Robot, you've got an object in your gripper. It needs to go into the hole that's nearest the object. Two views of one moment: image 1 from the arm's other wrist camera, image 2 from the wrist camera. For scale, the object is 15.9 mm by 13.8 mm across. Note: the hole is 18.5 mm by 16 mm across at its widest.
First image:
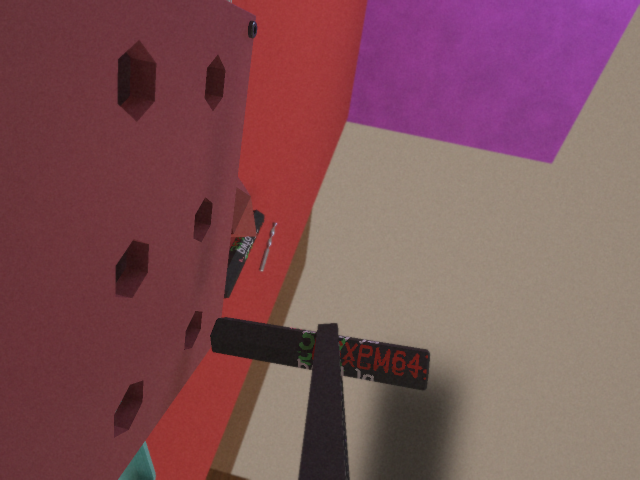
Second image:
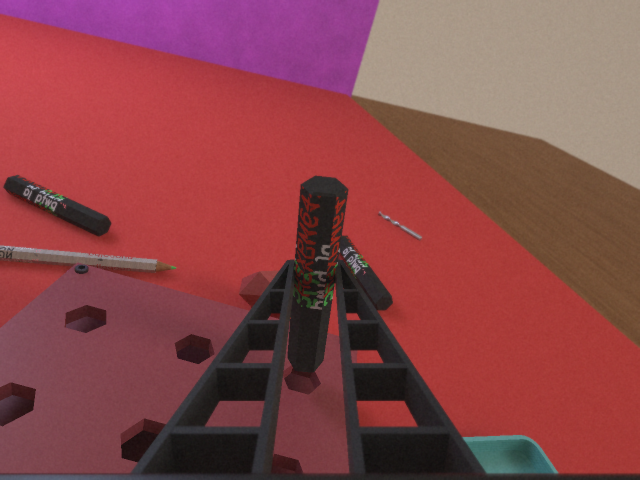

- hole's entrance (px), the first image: (193,330)
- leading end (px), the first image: (217,333)
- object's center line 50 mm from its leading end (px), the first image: (334,353)
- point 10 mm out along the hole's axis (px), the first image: (216,335)
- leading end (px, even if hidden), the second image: (305,360)
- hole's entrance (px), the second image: (301,378)
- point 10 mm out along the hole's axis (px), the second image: (306,362)
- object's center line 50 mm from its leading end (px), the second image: (315,270)
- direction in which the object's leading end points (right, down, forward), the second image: [-0.09, 0.83, 0.55]
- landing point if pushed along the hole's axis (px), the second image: (299,377)
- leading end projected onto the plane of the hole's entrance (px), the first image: (194,327)
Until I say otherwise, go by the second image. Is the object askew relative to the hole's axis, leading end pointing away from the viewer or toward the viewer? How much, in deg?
away, 6.2 degrees
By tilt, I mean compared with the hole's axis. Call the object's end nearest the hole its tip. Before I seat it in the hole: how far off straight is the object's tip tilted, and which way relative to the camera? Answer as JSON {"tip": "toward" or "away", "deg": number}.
{"tip": "away", "deg": 6.2}
